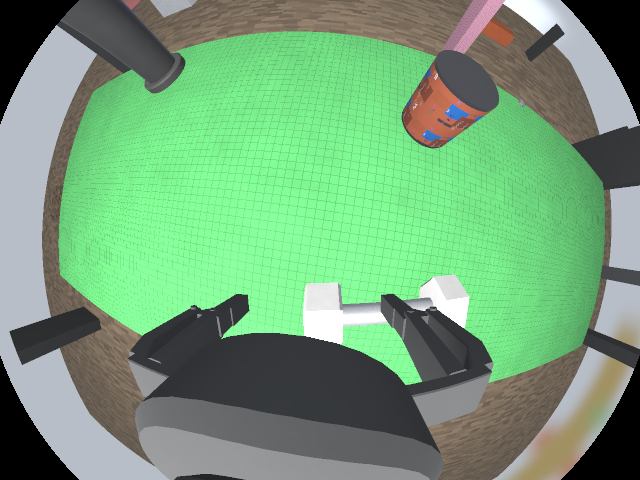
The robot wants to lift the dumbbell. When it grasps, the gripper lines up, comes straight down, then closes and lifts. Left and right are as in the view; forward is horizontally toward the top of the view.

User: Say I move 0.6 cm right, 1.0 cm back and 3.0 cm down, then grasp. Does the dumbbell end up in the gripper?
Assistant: No.

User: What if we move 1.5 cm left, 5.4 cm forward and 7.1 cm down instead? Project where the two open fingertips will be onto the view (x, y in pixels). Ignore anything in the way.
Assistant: (256, 233) and (351, 232)

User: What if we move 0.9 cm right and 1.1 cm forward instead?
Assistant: (258, 289) and (392, 288)

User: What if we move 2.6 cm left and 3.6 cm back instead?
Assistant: (225, 337) and (346, 344)
